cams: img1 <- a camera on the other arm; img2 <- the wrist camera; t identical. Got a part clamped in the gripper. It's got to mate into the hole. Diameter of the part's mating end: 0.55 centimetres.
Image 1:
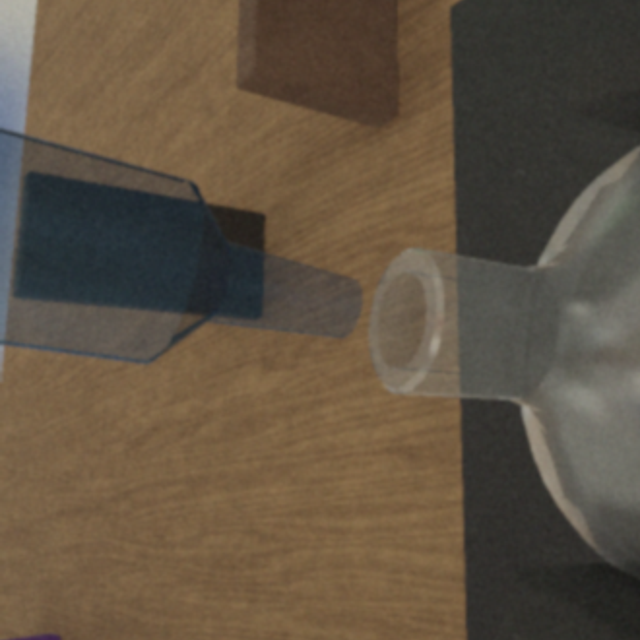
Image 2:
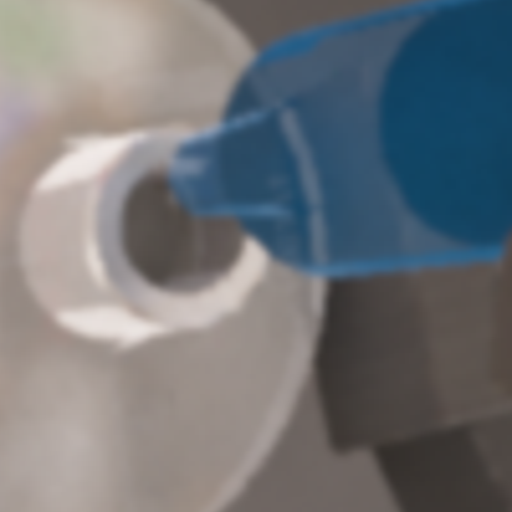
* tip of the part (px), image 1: (347, 308)
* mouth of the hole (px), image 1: (400, 319)
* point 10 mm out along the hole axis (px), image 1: (263, 304)
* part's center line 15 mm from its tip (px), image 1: (124, 262)
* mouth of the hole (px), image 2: (185, 226)
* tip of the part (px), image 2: (207, 173)
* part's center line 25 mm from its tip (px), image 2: (471, 126)
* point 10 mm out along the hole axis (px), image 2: (262, 210)
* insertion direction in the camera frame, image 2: [-0.58, 0.19, 0.79]
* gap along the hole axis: 3 mm
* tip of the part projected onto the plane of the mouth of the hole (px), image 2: (184, 179)
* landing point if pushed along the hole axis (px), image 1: (385, 313)
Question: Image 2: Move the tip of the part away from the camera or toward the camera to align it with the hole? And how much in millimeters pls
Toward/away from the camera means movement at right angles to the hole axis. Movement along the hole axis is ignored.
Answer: 0 mm
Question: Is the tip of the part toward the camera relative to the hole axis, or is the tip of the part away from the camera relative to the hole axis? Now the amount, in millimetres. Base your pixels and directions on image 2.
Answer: 0 mm
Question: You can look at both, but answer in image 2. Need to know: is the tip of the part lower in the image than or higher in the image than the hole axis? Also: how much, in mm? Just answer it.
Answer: higher, 2 mm
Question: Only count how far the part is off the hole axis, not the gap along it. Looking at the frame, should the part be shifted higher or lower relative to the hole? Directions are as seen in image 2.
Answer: Lower
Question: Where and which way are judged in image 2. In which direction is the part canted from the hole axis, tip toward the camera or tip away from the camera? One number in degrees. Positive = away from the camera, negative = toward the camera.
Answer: -5
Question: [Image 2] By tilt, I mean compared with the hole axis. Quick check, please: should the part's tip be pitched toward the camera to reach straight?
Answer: No
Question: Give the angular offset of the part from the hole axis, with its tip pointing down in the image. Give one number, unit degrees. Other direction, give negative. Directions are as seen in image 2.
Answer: -1
